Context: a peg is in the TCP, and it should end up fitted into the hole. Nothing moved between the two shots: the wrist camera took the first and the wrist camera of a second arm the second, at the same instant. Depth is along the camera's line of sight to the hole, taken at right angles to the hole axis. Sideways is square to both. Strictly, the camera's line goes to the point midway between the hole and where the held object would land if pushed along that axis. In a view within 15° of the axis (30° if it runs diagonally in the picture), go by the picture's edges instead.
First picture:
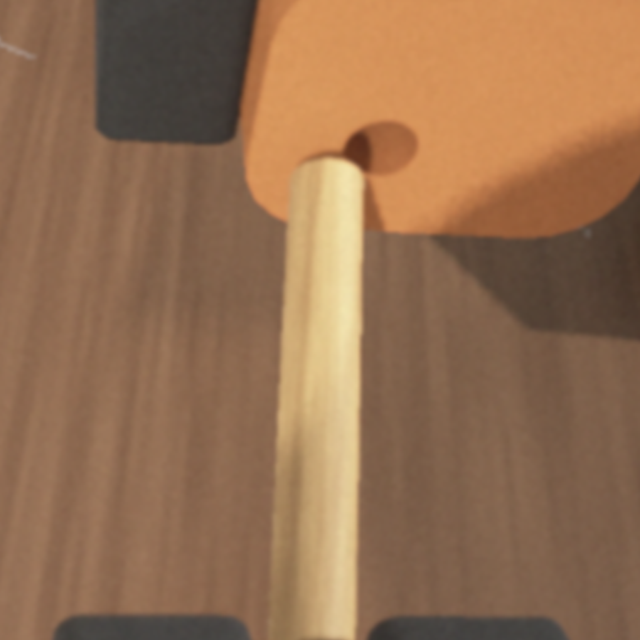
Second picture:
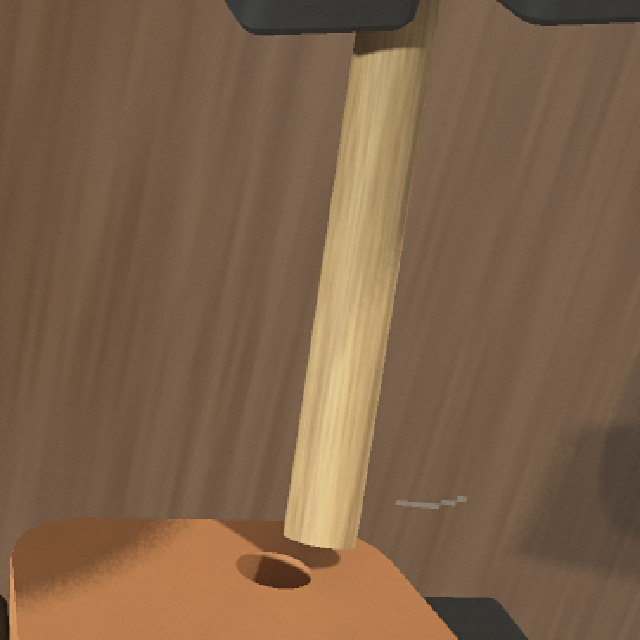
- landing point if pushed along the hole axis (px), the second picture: (315, 558)
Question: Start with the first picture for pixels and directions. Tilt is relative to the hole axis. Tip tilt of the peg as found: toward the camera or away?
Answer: As found, the tip is tilted 11° toward the camera.
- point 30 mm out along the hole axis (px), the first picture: (462, 554)
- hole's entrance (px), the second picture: (273, 569)
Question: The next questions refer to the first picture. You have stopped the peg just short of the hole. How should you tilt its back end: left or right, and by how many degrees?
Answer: Right, 9°
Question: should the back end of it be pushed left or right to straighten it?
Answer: right
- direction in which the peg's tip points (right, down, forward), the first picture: [0.14, -0.89, 0.44]
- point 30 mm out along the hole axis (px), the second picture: (349, 72)
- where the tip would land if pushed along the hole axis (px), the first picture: (323, 165)
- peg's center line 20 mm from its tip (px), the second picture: (365, 230)
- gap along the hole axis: 1.4 mm
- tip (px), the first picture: (325, 180)
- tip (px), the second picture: (319, 539)
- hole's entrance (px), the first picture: (379, 150)
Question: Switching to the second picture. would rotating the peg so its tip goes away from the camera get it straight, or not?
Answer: yes
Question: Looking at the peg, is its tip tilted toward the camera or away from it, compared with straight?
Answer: toward
